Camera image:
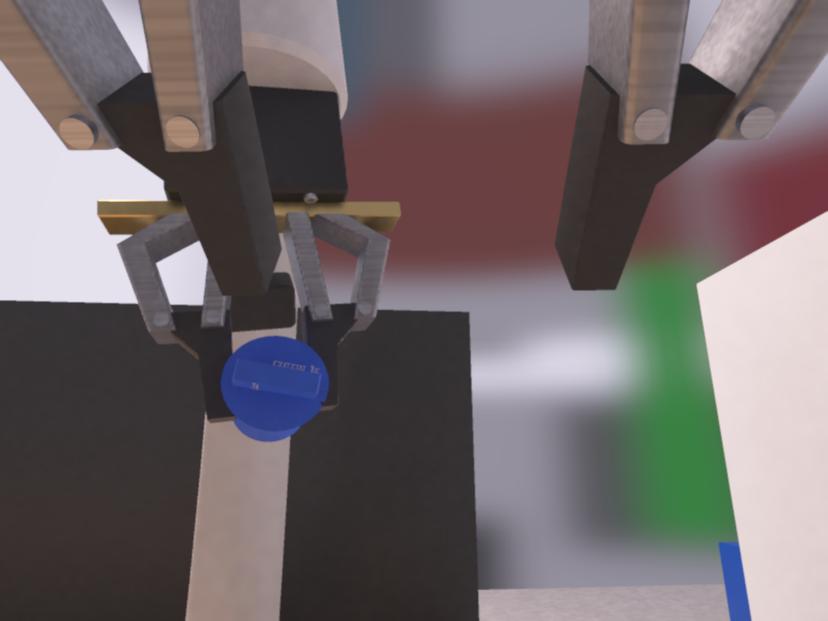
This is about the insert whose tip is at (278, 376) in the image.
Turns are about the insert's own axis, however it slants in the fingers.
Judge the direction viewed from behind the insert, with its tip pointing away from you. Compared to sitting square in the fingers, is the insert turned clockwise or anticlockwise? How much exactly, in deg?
16 degrees anticlockwise

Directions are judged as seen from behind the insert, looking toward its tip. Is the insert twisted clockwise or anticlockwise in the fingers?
anticlockwise

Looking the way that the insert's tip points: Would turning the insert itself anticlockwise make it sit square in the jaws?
no
